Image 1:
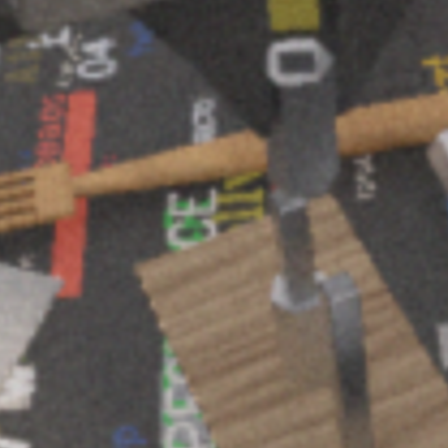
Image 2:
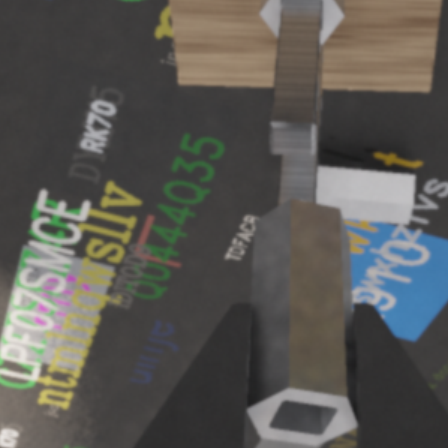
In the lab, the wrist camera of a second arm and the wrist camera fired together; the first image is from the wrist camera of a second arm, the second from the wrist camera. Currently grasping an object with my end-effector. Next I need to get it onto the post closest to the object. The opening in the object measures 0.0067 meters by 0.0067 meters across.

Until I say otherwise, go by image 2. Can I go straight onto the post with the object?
Not yet. Tilt the object's tail end 3° left, pivoting on its leading end. Turn it 17° counterclockwise, as seen from its tail end. Move the object 2.3 mm left and 6.1 mm closer to the camera. Then guide it straight on.

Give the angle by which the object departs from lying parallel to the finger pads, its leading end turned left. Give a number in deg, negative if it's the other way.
0

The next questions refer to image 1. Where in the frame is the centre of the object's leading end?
[303, 175]

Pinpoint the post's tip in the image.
[287, 196]

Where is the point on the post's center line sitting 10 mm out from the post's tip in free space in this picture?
[282, 161]

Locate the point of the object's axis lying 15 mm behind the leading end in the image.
[299, 117]

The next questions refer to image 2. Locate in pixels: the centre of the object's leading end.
[302, 228]

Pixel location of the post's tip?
[292, 141]

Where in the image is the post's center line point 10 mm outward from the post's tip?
[288, 195]

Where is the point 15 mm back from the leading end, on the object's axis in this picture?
[302, 320]

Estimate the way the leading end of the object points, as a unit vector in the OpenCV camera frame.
[0.00, -0.72, 0.70]

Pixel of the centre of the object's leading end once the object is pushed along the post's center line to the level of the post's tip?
[306, 172]

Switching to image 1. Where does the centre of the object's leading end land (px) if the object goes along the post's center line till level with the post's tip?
[308, 213]

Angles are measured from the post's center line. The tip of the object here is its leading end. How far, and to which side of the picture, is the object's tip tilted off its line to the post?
3° to the left
